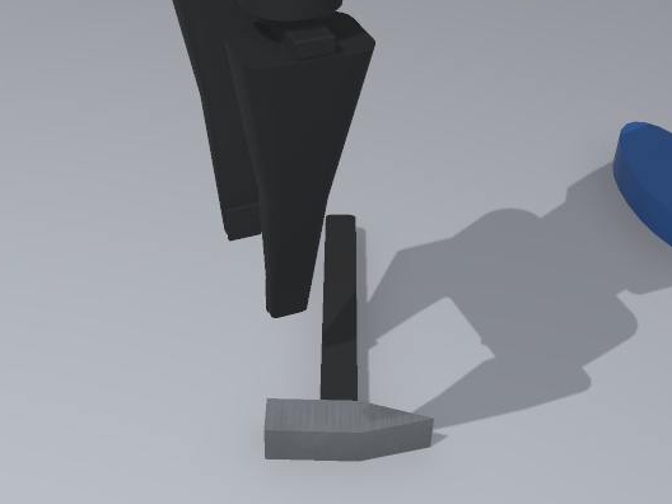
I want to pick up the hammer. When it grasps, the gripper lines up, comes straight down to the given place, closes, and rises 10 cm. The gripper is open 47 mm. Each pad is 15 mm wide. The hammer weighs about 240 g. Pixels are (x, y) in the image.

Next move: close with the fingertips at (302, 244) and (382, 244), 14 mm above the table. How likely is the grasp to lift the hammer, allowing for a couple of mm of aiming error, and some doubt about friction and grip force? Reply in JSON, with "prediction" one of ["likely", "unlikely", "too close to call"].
{"prediction": "too close to call"}
